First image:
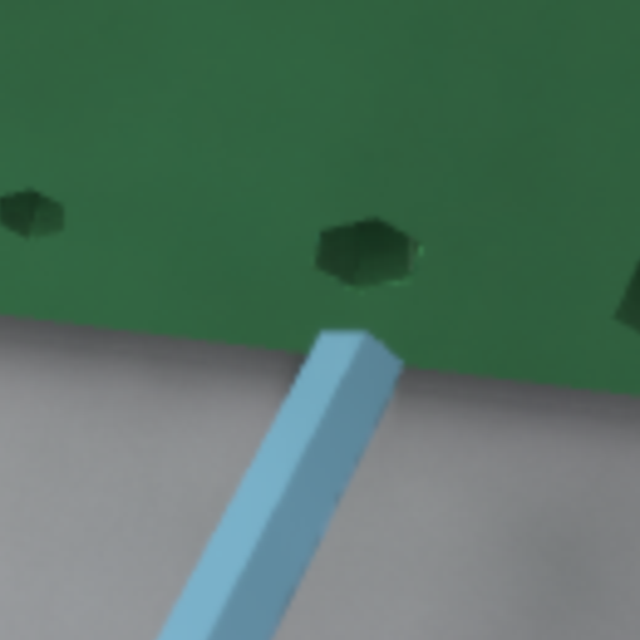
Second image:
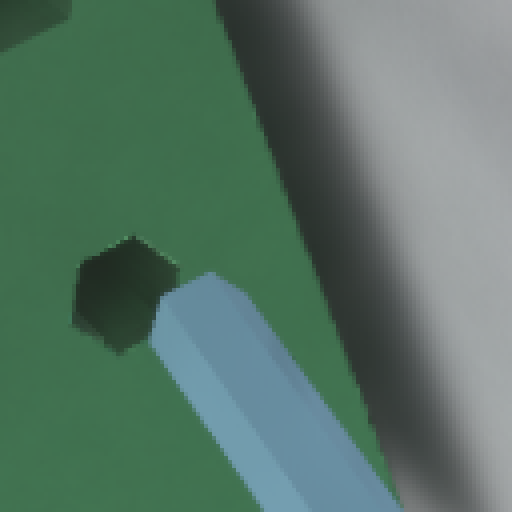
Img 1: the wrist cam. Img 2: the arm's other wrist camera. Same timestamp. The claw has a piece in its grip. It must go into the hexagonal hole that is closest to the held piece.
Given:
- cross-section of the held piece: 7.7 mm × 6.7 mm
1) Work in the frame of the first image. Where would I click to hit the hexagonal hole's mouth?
(366, 256)

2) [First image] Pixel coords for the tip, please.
(359, 359)

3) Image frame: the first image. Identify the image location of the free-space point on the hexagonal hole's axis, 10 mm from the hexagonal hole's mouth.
(360, 355)

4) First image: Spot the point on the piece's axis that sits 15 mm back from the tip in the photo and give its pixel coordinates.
(287, 499)

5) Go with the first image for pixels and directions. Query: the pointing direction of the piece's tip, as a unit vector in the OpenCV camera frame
[0.46, -0.72, 0.52]

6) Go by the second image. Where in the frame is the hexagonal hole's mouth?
(126, 296)

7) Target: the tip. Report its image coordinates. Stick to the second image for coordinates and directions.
(194, 314)

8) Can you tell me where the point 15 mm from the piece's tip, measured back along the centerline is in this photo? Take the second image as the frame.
(285, 442)

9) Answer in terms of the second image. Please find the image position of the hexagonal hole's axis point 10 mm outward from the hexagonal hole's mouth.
(172, 340)

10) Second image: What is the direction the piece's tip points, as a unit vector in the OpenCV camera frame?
[-0.43, -0.68, 0.59]

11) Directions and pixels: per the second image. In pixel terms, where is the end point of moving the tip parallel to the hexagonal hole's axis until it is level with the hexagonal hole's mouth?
(155, 277)

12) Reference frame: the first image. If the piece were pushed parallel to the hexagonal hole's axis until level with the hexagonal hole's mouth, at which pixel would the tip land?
(364, 276)

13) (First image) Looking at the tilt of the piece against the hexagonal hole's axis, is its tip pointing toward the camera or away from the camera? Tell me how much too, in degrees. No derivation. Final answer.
4° away

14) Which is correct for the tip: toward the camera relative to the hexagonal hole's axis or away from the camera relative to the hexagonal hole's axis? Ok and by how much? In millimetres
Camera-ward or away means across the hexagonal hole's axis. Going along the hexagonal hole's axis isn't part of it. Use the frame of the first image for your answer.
2.5 mm away

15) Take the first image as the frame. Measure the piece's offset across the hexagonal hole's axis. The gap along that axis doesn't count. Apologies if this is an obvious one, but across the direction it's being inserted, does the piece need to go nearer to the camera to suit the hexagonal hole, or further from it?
nearer

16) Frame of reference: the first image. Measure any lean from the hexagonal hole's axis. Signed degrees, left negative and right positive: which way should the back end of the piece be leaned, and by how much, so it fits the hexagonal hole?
+18°

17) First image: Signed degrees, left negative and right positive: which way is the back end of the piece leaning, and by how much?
-18°

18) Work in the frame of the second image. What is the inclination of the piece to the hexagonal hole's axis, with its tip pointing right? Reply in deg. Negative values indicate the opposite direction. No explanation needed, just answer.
-5
